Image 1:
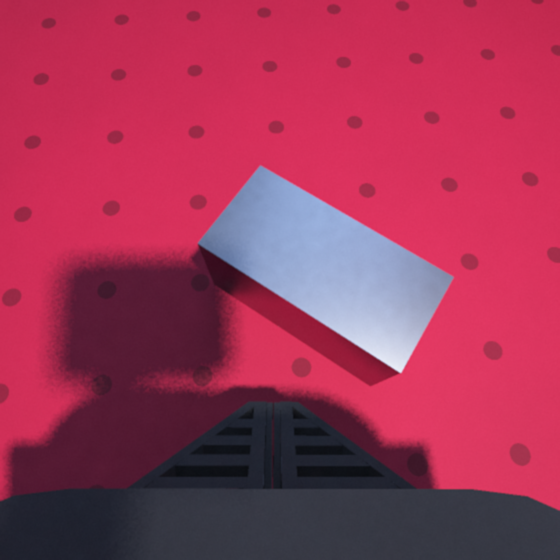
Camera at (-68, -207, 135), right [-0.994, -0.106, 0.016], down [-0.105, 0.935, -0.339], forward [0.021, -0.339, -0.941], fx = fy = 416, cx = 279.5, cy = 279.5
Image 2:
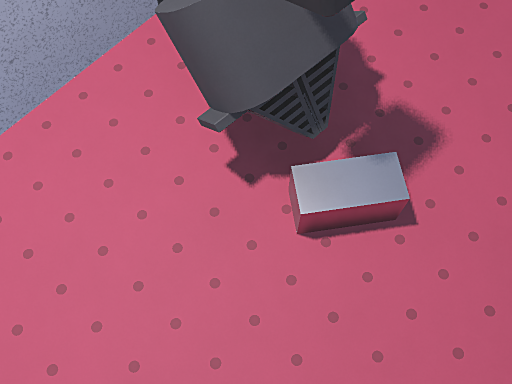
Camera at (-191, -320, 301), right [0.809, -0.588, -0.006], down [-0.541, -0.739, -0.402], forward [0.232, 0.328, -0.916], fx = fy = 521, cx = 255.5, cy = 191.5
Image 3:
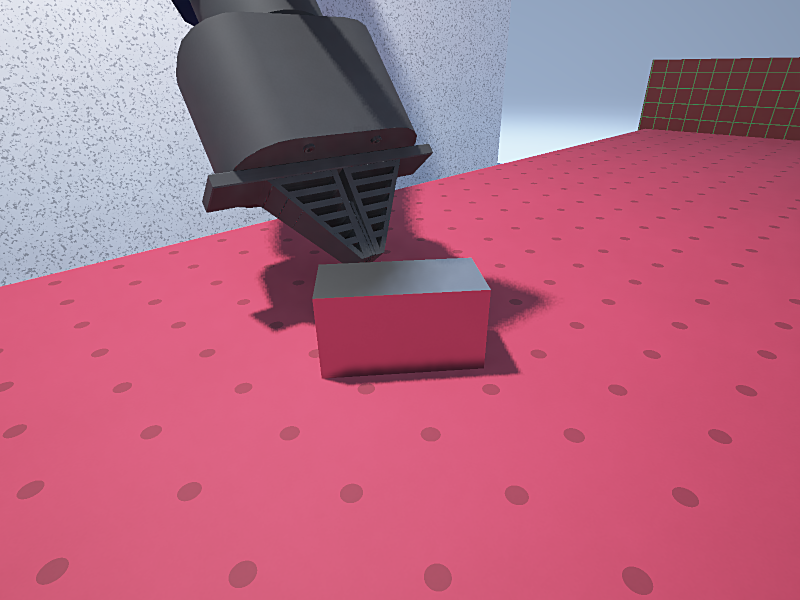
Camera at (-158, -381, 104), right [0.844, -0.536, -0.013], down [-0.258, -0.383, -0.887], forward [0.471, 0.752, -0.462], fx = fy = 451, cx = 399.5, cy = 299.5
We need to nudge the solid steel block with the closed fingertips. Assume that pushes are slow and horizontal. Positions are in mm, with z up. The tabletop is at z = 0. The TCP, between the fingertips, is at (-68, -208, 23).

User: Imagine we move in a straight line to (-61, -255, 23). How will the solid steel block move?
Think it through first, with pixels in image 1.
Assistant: The push goes from (273, 423) to (266, 253).
In image 1, it goes mostly up.
The center of mass is at (318, 281). Projected to the push's height, it's at (320, 273).
The push's line passes left of the center of mass.
Pushing up, left of the center of mass, turns it clockwise.
Answer: It slides, and turns clockwise by about 25° (seen from above).

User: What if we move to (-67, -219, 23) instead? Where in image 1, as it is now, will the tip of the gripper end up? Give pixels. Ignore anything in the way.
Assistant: (273, 381)

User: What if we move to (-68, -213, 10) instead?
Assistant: (274, 408)
